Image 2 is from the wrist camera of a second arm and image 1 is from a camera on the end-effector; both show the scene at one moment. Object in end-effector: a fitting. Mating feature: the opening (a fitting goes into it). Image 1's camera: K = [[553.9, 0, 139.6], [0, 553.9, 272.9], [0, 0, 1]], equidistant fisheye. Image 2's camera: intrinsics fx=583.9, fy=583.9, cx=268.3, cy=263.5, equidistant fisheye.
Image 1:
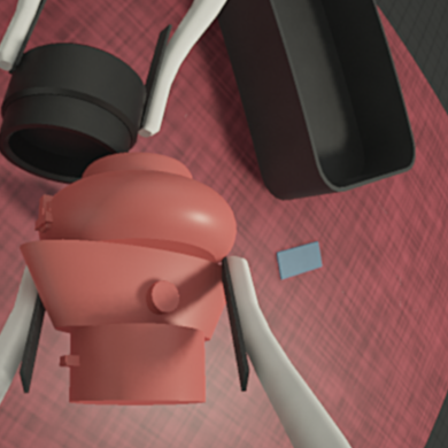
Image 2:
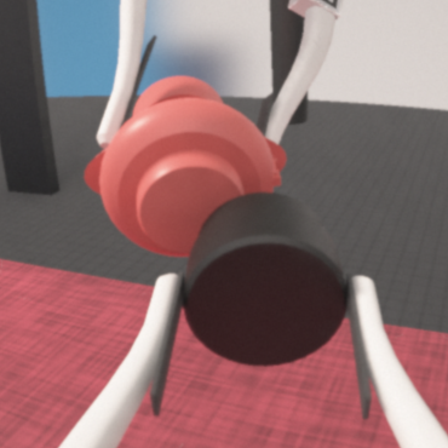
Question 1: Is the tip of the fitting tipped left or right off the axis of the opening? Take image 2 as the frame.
right

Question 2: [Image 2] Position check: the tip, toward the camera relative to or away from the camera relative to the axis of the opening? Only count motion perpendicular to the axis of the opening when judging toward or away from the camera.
toward

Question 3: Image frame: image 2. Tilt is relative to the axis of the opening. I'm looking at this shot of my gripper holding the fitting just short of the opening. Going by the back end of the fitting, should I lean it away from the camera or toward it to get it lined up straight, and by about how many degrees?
Away from the camera, 5.1°

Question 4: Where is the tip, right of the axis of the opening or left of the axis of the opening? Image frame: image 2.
left

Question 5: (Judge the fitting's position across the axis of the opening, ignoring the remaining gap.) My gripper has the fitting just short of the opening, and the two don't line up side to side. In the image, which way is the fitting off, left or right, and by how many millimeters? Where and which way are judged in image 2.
Left, 18.1 mm

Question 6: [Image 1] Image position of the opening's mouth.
(60, 157)

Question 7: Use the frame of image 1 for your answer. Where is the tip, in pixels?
(137, 176)

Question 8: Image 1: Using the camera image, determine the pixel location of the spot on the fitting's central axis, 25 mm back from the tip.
(137, 272)

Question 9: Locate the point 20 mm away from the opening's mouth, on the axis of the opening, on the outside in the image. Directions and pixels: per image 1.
(42, 229)

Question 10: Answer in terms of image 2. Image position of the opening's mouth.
(262, 251)

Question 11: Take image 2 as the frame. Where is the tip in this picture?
(192, 212)

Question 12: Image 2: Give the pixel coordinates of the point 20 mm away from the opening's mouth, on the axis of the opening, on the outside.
(260, 214)

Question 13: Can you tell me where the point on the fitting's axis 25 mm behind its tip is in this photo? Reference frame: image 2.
(185, 163)

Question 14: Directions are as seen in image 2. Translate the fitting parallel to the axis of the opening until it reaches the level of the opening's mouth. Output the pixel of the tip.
(191, 216)

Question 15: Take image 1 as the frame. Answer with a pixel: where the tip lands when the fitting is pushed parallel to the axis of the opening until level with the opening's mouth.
(138, 168)

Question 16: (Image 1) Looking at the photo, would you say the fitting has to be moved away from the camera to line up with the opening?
Yes

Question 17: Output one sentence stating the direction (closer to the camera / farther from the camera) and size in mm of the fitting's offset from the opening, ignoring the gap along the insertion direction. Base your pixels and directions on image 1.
The fitting is 3.7 mm closer to the camera.
